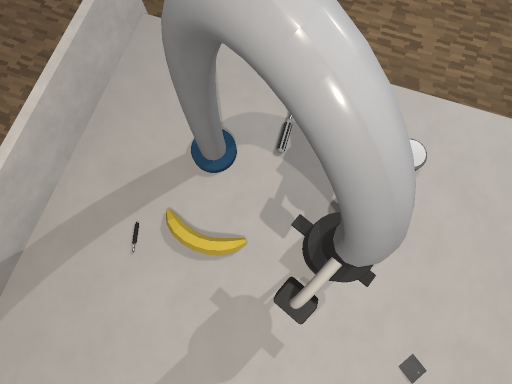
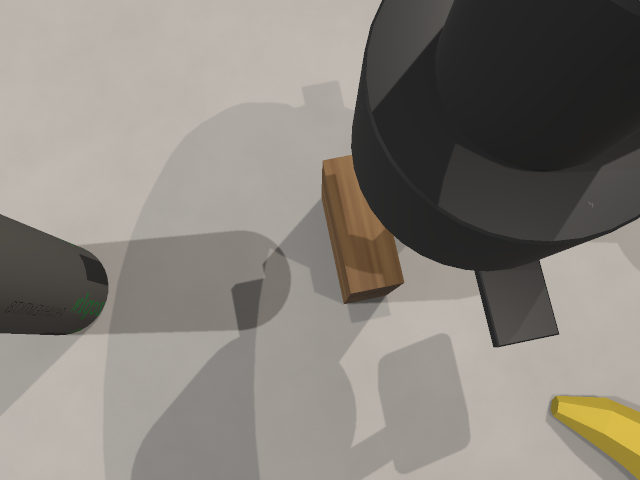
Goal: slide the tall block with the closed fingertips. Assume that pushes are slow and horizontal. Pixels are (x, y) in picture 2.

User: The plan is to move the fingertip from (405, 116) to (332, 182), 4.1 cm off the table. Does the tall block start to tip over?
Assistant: No.
